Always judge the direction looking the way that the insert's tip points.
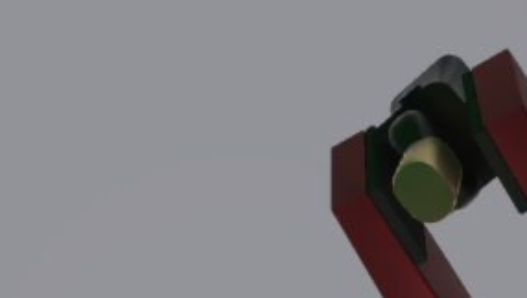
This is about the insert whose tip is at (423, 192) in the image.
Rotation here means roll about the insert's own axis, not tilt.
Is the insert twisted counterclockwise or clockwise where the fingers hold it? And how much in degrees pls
clockwise, 12 degrees

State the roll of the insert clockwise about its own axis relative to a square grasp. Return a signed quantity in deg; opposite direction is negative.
12
